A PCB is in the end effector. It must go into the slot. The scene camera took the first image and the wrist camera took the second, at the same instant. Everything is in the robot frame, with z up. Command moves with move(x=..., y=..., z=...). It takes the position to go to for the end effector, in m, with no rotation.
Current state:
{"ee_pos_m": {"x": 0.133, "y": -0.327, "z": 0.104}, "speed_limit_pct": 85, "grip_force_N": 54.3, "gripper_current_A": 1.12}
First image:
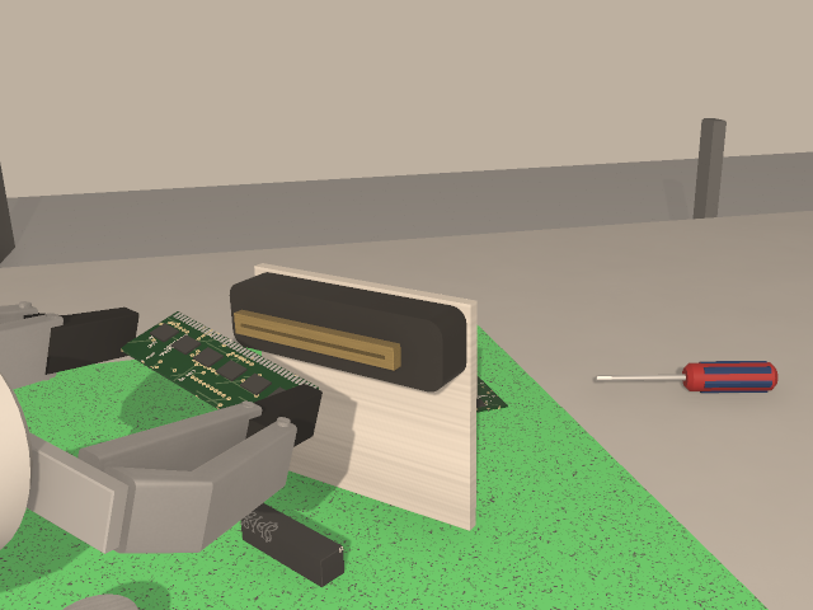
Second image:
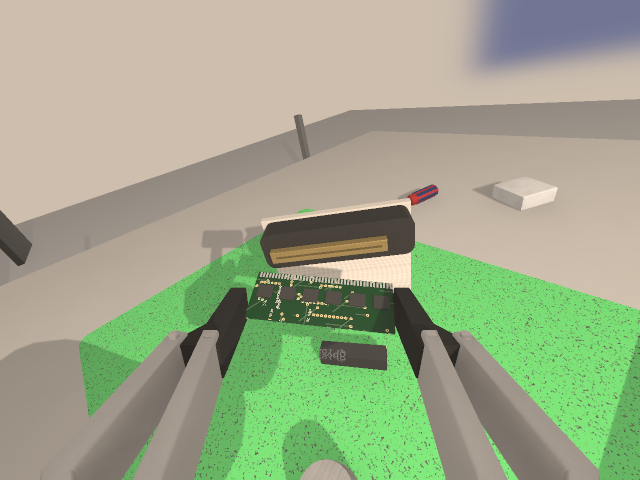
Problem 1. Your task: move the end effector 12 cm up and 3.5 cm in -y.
move(x=0.133, y=-0.362, z=0.224)
